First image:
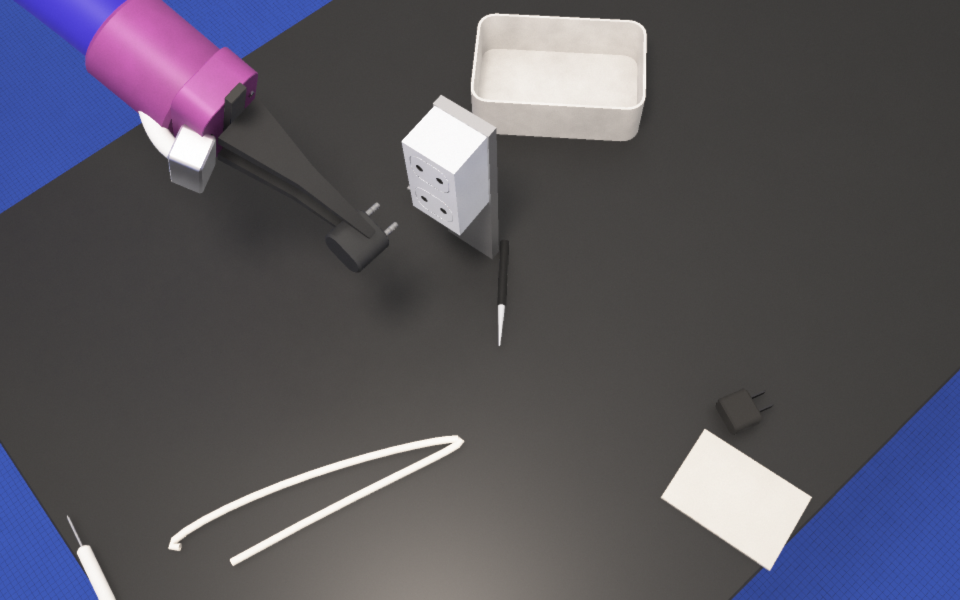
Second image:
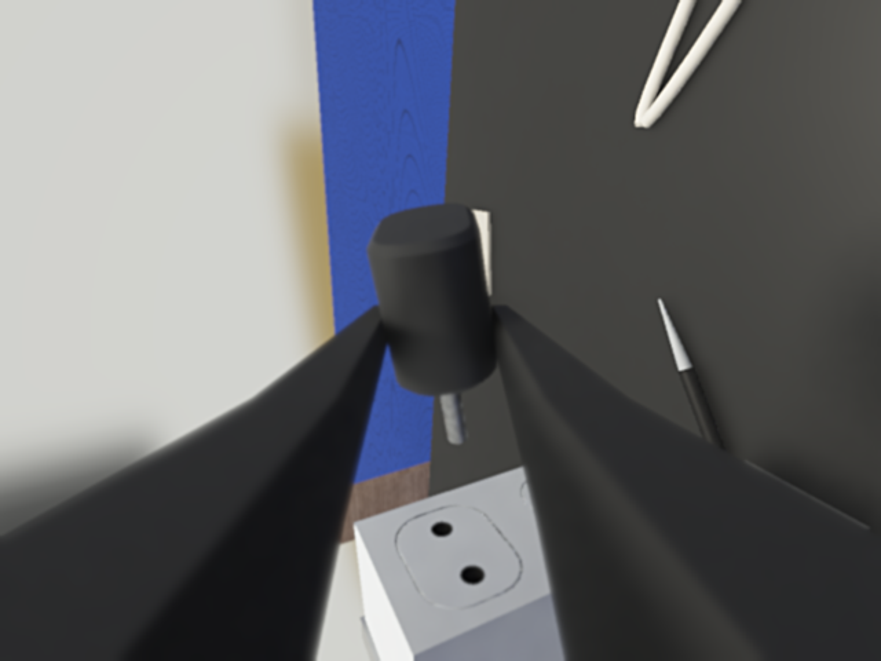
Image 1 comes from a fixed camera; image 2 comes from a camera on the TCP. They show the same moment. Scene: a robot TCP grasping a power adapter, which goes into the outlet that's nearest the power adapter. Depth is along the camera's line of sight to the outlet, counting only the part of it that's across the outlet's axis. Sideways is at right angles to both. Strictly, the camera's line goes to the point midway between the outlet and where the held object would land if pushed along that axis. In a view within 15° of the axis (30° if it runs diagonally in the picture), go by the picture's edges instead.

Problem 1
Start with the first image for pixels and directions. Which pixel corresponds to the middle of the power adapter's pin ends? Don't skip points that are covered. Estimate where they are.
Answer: x=387, y=214
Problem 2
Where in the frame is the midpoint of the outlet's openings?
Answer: x=429, y=174
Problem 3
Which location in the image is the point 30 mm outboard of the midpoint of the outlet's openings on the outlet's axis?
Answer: x=404, y=203
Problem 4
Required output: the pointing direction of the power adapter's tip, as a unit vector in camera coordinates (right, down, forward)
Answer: [0.63, -0.64, 0.45]
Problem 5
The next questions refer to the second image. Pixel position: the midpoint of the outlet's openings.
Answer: x=456, y=550
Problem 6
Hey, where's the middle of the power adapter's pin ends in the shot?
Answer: x=456, y=414
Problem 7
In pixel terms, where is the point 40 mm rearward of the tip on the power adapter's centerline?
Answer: x=428, y=256
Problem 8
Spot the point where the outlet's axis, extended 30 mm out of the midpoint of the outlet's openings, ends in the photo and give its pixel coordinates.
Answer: x=452, y=457
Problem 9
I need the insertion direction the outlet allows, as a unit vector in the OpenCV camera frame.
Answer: [0.04, 0.94, 0.33]
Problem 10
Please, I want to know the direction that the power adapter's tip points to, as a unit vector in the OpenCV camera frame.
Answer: [0.16, 0.89, 0.42]
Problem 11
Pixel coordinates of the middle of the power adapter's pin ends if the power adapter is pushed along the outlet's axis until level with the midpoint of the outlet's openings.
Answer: x=461, y=559
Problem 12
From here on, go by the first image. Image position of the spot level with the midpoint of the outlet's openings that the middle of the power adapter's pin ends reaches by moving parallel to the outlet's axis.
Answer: x=425, y=172
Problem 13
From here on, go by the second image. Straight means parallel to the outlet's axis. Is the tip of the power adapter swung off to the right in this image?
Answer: Yes.
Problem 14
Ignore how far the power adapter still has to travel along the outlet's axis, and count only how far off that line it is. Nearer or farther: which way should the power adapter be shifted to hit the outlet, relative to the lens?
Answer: Farther
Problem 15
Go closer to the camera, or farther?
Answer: Farther.
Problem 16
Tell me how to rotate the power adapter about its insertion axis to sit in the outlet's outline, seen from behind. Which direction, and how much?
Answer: Counterclockwise, 25 degrees
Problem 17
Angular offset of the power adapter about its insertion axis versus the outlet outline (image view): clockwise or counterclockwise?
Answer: clockwise
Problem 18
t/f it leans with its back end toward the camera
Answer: true
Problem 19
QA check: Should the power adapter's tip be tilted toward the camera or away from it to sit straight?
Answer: The tip should be tilted 6° toward the camera.
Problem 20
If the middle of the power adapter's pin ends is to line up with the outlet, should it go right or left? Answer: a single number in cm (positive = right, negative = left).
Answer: -0.14
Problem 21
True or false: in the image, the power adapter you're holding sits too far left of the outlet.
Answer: False
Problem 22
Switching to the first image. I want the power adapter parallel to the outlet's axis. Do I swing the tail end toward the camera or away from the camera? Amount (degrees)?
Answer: Away, 7°
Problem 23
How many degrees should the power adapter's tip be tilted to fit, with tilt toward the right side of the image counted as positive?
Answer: -6°
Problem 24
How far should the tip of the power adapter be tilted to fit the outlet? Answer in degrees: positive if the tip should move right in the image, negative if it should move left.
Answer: -6°
